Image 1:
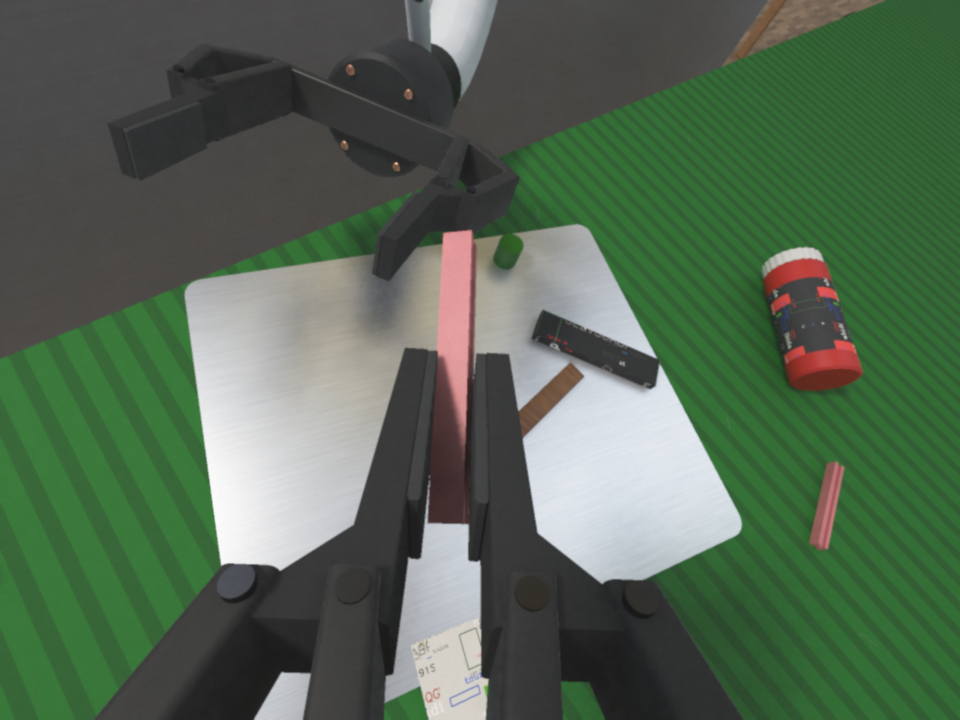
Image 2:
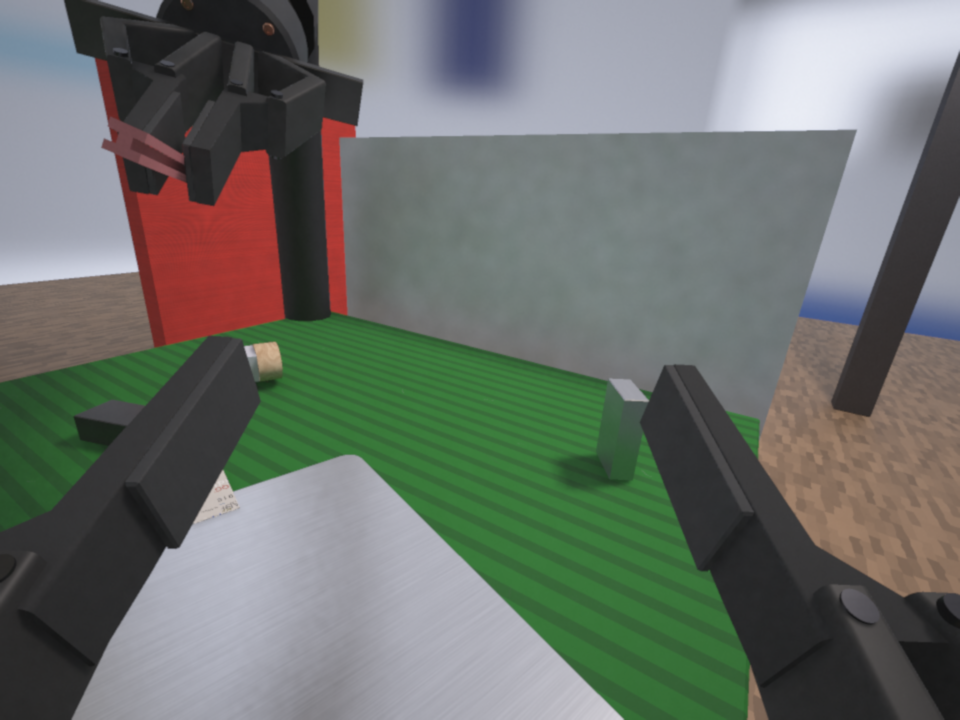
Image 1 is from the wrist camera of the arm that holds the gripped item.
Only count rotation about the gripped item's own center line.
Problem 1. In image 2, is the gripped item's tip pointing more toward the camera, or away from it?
Toward
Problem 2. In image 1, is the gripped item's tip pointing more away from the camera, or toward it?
Away
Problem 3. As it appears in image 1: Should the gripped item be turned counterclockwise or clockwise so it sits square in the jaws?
Clockwise
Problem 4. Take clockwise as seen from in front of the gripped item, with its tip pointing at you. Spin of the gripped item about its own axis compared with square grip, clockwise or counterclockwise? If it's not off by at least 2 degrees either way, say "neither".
Clockwise
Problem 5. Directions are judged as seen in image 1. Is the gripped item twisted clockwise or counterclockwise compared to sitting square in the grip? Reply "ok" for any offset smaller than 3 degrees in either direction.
Counterclockwise
